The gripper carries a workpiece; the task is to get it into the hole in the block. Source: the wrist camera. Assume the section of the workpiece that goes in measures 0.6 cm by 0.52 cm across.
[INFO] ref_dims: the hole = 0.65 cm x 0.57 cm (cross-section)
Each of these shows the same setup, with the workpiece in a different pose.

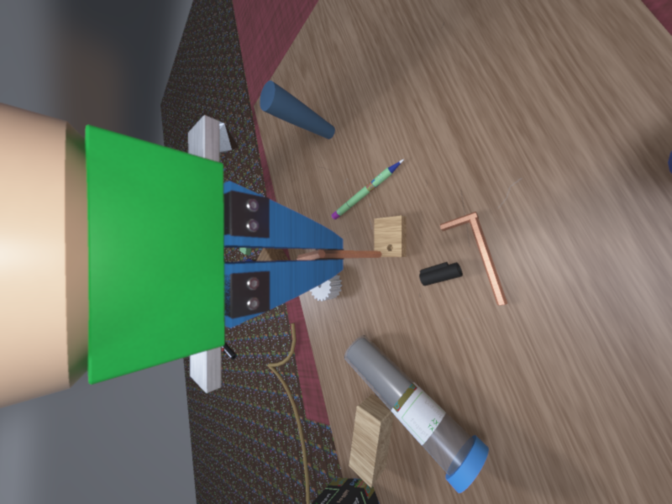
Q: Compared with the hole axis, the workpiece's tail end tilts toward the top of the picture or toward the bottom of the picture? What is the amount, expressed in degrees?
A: 0.0°
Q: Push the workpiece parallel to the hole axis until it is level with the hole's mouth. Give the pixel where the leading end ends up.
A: (389, 254)

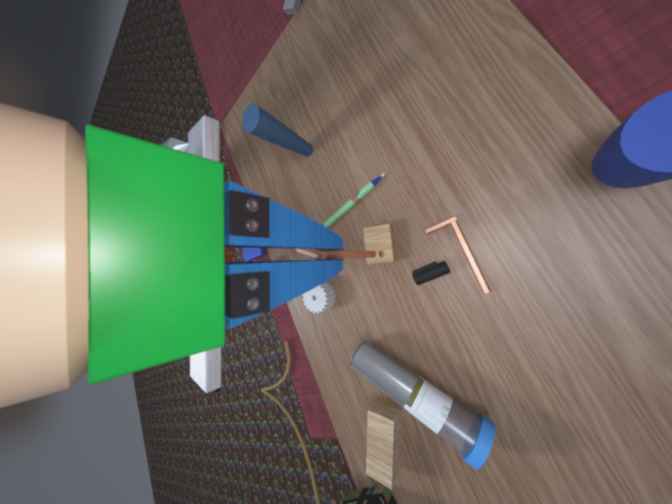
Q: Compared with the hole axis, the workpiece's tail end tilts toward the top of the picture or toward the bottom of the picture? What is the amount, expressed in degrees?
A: 1.6° up
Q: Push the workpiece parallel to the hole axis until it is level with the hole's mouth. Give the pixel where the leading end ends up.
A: (384, 253)

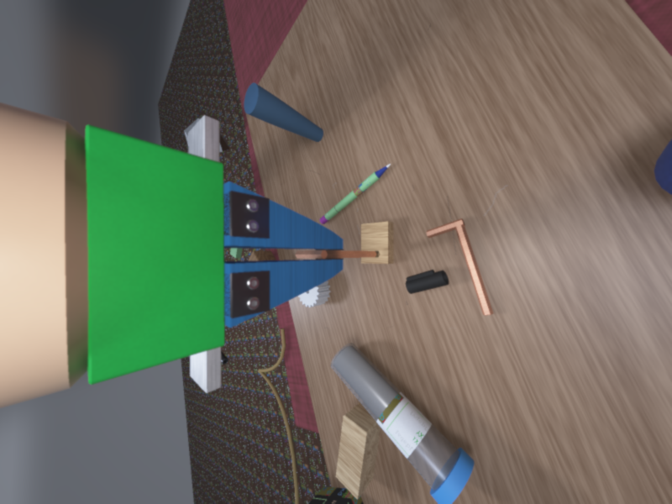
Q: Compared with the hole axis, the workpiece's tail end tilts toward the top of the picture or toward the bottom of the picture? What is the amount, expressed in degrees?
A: 0.0°
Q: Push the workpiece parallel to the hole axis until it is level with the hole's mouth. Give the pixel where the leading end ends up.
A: (376, 254)

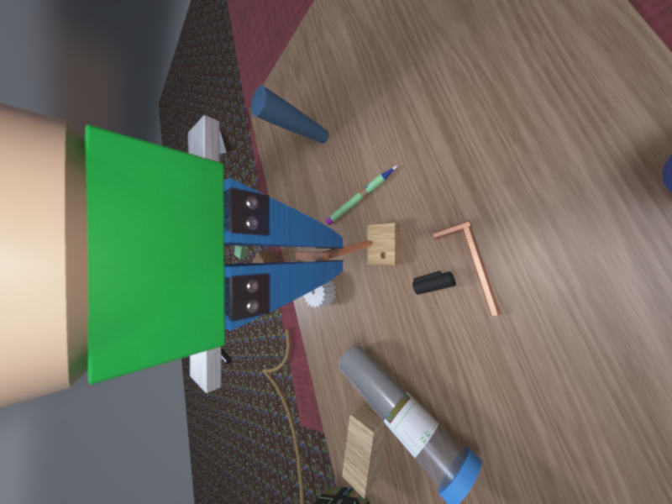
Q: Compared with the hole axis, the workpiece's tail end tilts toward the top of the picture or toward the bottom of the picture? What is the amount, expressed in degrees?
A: 9.6° down
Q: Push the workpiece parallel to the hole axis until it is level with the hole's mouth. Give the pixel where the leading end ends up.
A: (376, 243)

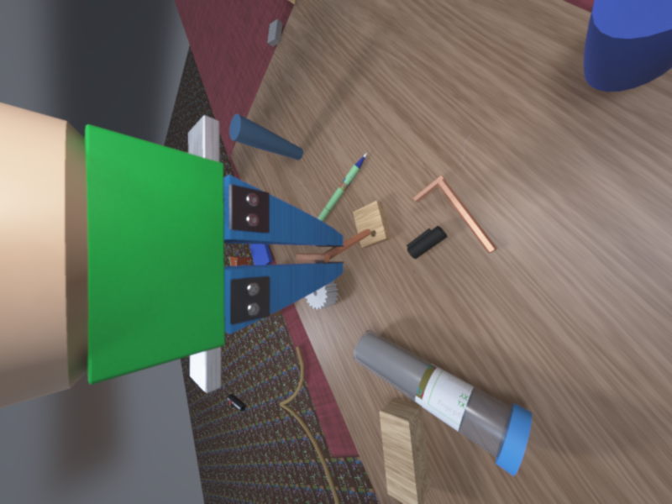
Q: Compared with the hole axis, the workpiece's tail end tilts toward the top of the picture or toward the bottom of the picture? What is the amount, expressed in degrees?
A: 18.8° down
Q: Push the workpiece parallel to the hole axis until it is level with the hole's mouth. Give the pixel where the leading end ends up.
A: (375, 232)

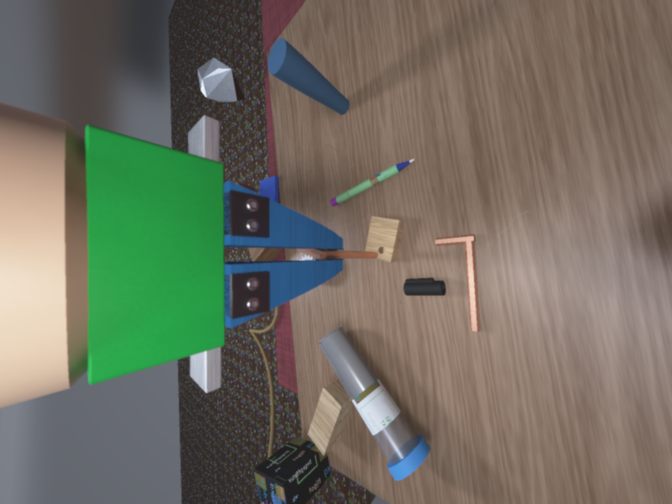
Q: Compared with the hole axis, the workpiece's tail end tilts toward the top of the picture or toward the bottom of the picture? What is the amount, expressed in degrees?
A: 0.8° up
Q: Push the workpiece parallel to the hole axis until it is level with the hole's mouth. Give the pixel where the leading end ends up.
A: (380, 255)

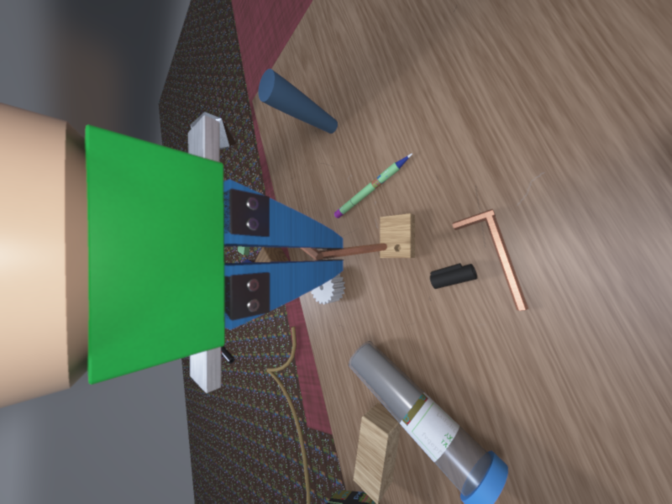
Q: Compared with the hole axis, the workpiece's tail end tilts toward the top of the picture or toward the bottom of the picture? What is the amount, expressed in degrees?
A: 7.0° down
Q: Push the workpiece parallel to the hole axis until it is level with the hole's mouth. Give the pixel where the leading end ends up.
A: (391, 246)
